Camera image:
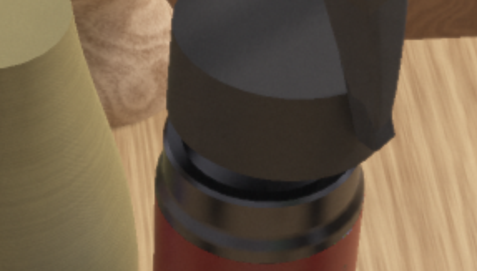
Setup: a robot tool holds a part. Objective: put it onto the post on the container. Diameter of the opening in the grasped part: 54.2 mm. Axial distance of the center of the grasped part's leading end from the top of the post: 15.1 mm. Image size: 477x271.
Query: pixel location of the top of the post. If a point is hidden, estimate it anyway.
[262, 134]
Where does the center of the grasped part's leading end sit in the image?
[277, 107]
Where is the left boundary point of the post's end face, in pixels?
[167, 127]
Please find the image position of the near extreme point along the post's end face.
[257, 201]
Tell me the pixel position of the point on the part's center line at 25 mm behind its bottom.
[286, 30]
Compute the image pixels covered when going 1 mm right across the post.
3.8
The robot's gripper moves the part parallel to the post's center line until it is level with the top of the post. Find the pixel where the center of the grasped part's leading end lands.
[274, 149]
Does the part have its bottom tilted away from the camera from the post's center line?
No
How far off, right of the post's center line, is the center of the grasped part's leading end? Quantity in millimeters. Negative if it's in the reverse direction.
+3.5
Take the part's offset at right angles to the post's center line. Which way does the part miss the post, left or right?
right
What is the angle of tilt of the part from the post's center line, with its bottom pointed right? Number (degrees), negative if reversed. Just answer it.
-2
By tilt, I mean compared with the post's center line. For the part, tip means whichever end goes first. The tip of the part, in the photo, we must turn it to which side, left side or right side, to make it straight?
right
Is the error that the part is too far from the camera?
No
